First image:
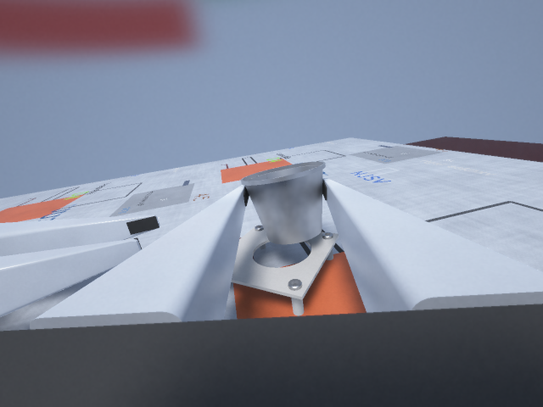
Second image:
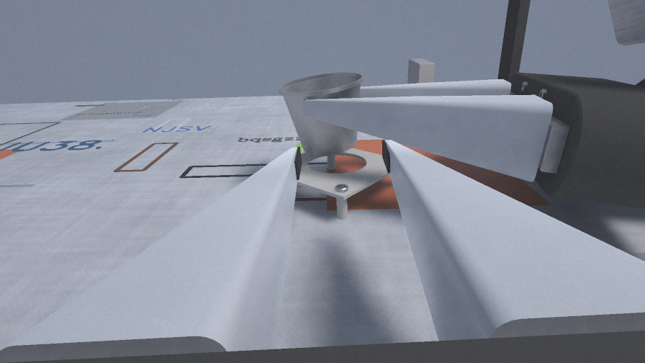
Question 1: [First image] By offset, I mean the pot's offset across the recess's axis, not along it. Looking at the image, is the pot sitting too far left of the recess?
No
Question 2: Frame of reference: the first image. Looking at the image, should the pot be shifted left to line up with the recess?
Yes
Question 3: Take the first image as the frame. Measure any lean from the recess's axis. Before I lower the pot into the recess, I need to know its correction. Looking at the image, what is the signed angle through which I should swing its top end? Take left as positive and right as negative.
-4°
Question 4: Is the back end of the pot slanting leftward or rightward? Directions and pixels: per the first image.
It slants leftward.
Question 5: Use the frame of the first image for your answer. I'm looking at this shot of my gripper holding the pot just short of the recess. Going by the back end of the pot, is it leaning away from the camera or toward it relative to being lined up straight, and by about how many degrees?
Away from the camera, 6°
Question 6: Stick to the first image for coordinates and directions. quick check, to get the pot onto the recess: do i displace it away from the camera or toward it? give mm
toward the camera, 5.5 mm
